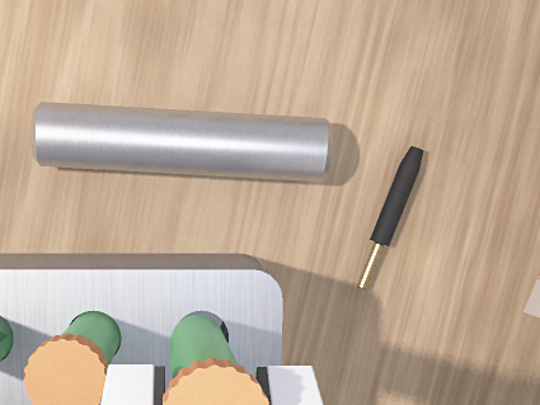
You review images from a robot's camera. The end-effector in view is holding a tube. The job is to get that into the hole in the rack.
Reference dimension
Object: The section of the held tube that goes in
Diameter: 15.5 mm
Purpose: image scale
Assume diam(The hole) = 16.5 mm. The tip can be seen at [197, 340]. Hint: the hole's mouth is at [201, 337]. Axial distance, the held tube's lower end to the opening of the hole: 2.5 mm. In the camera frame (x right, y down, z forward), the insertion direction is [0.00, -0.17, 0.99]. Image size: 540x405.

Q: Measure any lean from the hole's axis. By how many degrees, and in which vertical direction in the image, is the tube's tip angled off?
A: 2° down
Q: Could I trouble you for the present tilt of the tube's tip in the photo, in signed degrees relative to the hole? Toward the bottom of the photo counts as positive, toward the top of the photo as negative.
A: +2°
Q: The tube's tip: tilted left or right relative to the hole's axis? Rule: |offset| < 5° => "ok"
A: ok
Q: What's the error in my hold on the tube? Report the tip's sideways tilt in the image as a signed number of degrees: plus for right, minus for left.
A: -2°
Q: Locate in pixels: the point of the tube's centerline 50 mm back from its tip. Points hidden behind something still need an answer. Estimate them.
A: [204, 368]
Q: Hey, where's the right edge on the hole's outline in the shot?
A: [228, 337]
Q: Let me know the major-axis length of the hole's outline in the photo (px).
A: 55 px
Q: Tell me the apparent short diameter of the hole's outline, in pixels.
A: 53 px
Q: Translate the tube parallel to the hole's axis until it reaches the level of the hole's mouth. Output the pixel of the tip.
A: [197, 338]
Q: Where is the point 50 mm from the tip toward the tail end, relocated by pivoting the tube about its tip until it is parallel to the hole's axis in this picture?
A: [198, 377]
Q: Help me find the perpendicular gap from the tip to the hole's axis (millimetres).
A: 1.3 mm
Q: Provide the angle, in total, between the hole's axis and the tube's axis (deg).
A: 3°
